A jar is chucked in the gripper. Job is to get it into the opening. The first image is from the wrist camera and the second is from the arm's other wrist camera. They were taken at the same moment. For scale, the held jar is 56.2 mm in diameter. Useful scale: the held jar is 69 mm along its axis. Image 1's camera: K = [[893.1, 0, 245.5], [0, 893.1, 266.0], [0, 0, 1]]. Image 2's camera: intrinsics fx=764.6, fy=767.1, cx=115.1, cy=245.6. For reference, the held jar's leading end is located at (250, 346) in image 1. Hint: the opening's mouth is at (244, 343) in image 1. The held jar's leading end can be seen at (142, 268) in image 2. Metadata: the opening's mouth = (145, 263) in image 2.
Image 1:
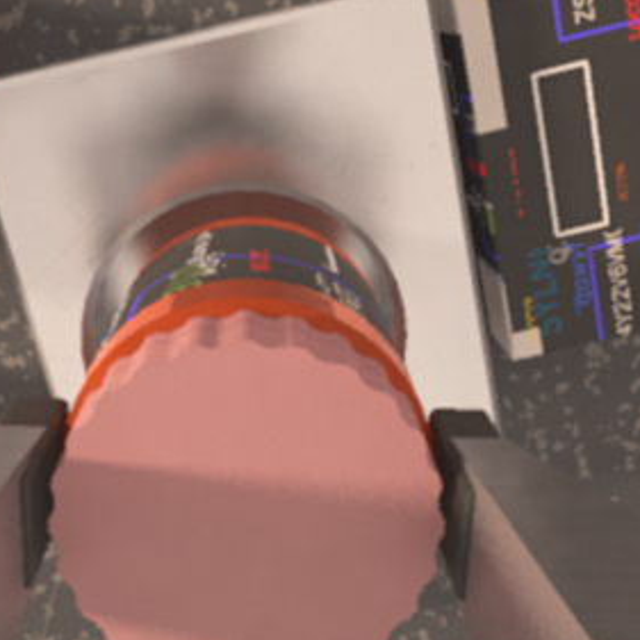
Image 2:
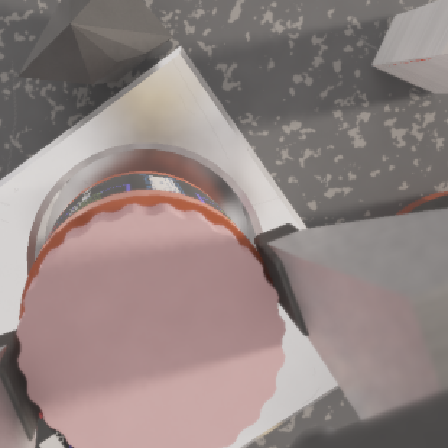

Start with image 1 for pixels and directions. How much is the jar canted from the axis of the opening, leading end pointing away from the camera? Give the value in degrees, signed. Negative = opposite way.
1
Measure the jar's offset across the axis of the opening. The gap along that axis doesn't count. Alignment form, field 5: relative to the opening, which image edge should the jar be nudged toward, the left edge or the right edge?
Left edge
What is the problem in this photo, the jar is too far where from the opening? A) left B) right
B
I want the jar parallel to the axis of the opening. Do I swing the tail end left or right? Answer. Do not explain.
Right
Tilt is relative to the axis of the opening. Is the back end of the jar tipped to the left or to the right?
left
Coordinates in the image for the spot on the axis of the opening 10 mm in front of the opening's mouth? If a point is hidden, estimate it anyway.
(245, 361)
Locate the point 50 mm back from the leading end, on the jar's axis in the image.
(247, 460)
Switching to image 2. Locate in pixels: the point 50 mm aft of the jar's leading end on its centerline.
(148, 317)
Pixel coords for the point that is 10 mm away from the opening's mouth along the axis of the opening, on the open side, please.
(145, 270)
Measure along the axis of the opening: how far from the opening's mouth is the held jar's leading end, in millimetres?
2.8 mm
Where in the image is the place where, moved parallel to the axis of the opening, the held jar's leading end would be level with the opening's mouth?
(142, 266)
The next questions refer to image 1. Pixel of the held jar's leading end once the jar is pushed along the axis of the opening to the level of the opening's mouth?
(250, 341)
